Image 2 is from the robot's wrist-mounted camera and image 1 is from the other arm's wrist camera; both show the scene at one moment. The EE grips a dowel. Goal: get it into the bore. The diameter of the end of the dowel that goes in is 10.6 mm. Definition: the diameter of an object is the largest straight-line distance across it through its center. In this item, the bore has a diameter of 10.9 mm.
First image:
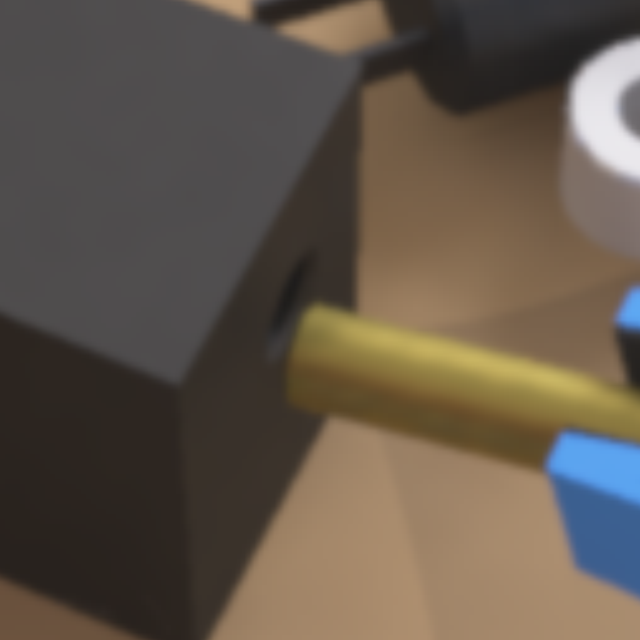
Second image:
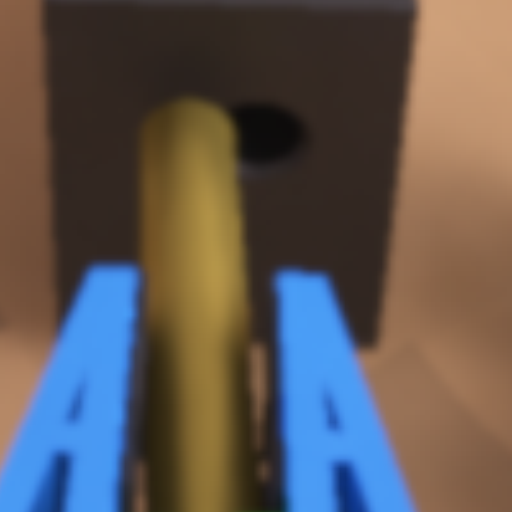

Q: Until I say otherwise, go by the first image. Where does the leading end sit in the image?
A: x=301, y=354
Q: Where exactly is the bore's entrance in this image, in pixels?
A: x=292, y=304
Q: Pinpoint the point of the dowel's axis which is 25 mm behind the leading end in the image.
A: x=532, y=416
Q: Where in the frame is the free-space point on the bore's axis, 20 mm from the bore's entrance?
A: x=465, y=373
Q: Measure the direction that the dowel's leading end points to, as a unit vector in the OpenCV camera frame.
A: [-0.92, -0.21, 0.33]
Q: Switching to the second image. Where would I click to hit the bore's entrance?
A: x=257, y=140
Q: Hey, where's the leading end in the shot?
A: x=186, y=134
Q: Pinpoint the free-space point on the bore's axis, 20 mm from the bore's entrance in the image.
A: x=258, y=274
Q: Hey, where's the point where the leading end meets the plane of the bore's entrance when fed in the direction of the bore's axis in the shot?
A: x=187, y=102
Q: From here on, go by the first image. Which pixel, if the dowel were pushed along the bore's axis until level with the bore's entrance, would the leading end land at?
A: x=256, y=336
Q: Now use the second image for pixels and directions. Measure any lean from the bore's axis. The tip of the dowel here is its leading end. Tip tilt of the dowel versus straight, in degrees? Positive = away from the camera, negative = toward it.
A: +7°
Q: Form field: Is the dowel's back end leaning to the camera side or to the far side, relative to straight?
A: The back end leans 7° to the camera side.
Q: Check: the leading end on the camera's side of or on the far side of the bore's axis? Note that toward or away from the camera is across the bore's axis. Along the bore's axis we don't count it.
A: Camera's side
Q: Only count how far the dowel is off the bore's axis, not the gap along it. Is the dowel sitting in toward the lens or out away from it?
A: in
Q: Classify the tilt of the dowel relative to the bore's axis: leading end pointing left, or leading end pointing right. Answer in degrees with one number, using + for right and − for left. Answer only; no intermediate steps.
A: -4
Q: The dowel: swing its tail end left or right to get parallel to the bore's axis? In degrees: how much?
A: Left, 4°
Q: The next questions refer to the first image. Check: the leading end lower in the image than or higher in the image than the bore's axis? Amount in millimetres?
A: Lower, 4.5 mm
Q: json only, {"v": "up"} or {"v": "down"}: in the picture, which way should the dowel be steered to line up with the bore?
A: {"v": "up"}
